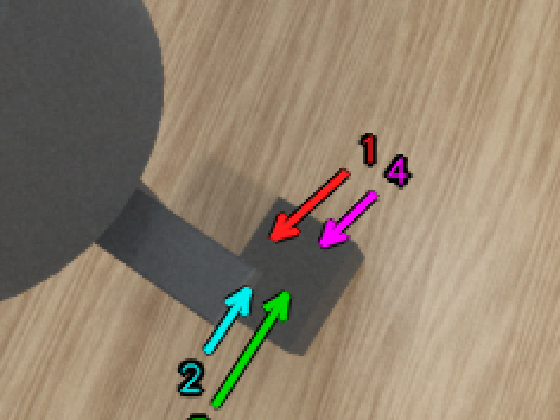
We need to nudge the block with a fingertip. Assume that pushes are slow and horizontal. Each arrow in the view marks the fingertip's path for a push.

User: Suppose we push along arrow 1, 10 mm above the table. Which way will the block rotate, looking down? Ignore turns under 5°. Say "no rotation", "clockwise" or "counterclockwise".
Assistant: counterclockwise
